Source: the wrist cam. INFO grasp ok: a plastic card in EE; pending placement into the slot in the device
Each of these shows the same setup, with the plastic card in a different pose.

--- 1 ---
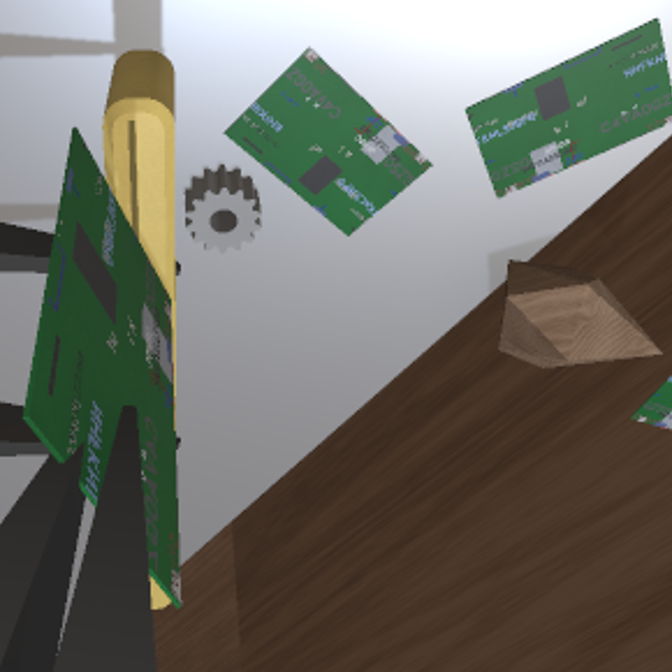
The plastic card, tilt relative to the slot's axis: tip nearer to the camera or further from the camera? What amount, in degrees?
Nearer, 3°
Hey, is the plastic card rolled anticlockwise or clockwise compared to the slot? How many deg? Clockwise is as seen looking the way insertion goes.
Anticlockwise, 23°
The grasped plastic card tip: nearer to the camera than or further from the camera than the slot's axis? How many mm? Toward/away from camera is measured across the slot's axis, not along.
Nearer, 2.5 mm

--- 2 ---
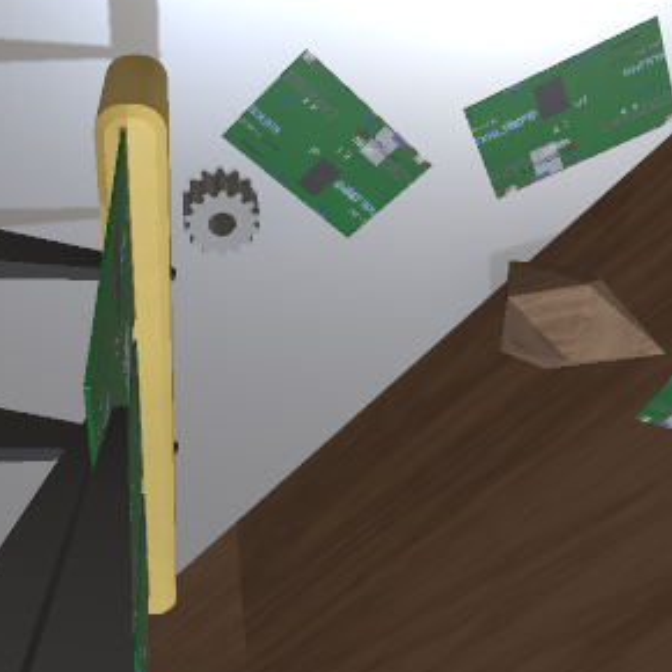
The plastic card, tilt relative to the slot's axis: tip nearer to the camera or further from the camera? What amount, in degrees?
0°
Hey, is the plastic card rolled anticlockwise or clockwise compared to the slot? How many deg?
0°
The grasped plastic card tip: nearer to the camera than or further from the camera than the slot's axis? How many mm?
Further, 0.1 mm

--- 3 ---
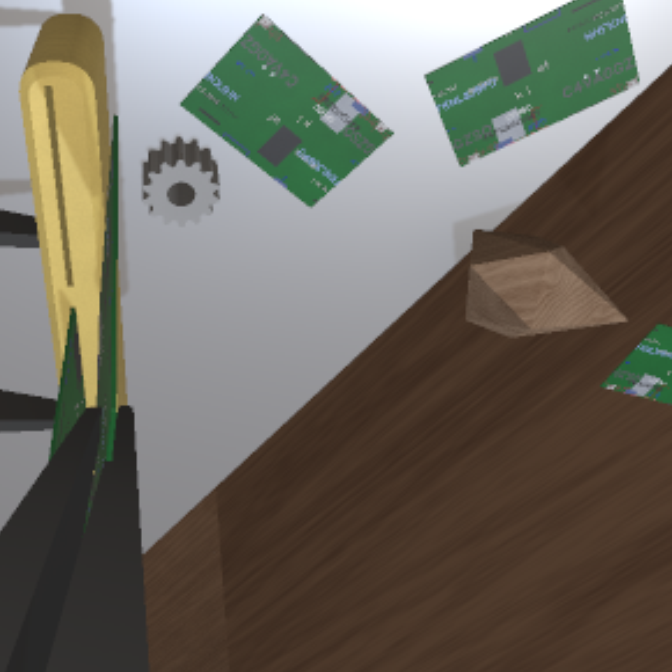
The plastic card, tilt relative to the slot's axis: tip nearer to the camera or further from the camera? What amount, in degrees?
Nearer, 3°
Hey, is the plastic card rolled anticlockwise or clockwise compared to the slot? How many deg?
Clockwise, 7°
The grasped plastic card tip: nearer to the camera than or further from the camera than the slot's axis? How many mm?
Further, 2.1 mm
